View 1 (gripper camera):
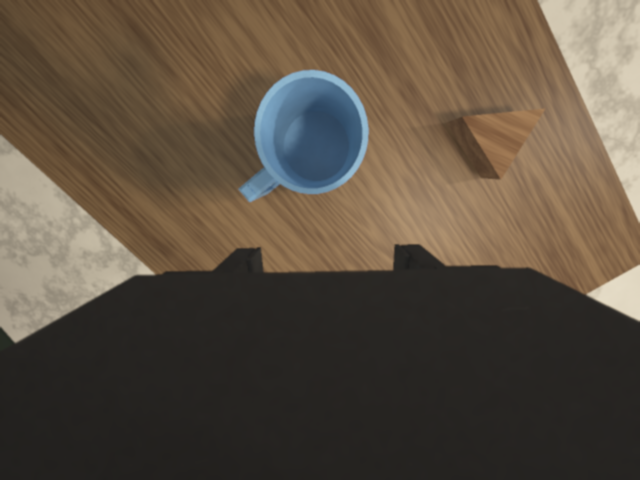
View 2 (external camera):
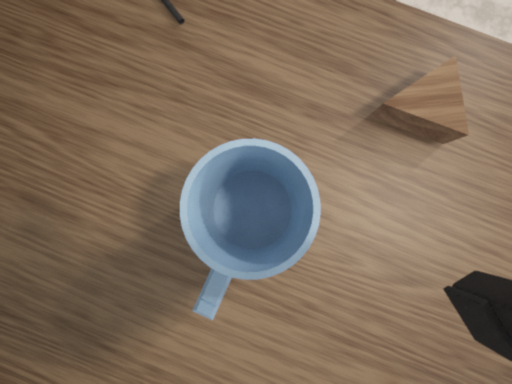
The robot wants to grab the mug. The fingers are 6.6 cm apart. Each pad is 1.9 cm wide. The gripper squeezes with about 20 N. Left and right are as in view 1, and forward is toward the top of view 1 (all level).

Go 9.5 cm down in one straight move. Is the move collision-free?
Yes
